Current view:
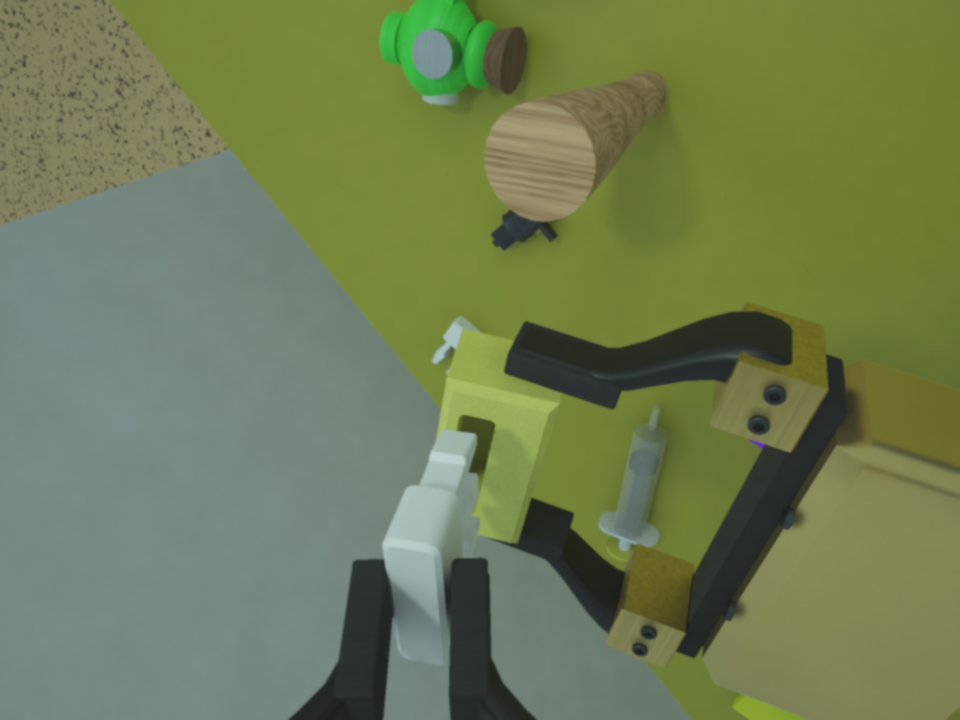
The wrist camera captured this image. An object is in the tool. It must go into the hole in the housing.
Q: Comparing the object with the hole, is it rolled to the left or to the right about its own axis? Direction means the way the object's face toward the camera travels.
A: Left
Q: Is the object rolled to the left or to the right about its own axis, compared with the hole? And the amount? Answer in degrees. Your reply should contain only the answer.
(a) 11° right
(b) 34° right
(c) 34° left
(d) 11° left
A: d
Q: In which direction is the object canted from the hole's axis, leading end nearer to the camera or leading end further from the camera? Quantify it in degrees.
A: 0°
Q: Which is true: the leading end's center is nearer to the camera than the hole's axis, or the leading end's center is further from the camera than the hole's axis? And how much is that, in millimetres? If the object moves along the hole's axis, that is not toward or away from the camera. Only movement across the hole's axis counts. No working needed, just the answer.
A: Nearer, 8.2 mm
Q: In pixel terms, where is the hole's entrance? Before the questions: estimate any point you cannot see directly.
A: (467, 467)
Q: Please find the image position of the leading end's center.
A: (461, 480)
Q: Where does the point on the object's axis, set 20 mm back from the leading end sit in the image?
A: (436, 551)
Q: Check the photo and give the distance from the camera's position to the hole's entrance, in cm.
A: 18.3 cm
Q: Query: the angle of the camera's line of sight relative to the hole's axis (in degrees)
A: 46°
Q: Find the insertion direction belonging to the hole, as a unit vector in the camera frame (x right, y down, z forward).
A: [0.16, -0.59, 0.79]
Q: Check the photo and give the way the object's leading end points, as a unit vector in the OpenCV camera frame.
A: [0.23, -0.58, 0.79]
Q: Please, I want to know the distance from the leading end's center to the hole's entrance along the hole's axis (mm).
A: 12.2 mm
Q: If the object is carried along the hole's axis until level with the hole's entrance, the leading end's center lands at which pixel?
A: (471, 441)
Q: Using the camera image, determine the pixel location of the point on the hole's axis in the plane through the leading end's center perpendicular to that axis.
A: (458, 505)
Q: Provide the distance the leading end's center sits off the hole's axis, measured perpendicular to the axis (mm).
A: 8.3 mm
